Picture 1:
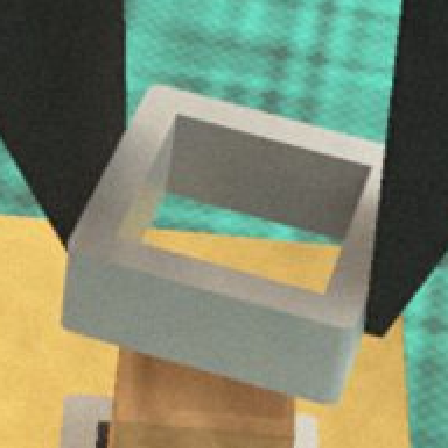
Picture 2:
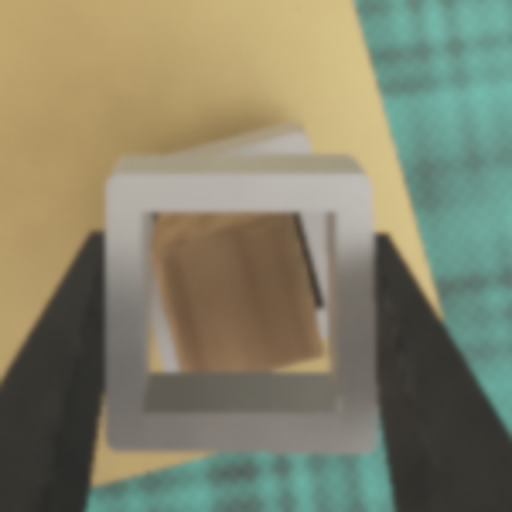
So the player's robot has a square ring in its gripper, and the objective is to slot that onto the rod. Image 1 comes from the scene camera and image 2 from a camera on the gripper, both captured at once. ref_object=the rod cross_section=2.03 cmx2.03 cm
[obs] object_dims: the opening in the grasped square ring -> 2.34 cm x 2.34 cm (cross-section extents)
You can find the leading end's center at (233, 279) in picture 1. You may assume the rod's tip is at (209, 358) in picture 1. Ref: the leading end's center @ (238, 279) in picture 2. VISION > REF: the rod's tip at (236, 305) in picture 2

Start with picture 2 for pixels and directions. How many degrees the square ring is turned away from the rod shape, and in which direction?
14.9° clockwise

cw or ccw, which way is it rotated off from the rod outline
cw

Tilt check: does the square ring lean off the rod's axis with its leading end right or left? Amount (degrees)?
Left, 0.8 degrees

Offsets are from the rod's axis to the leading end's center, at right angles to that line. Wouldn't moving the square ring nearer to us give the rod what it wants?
No

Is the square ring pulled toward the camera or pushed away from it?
pulled

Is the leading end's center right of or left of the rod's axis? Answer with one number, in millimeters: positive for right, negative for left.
0.3
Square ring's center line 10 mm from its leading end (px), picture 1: (245, 213)
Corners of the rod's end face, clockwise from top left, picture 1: (136, 300), (284, 313), (285, 419), (129, 405)
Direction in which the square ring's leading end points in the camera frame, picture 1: [-0.09, 0.71, 0.70]
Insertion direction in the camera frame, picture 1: [-0.08, 0.71, 0.70]
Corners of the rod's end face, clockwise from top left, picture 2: (158, 258), (280, 226), (314, 353), (191, 386)
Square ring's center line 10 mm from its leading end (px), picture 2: (239, 305)
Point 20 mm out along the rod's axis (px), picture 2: (235, 364)
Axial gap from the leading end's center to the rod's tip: 7.6 mm
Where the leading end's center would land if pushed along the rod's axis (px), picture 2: (238, 261)
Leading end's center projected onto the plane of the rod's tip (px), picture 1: (226, 326)
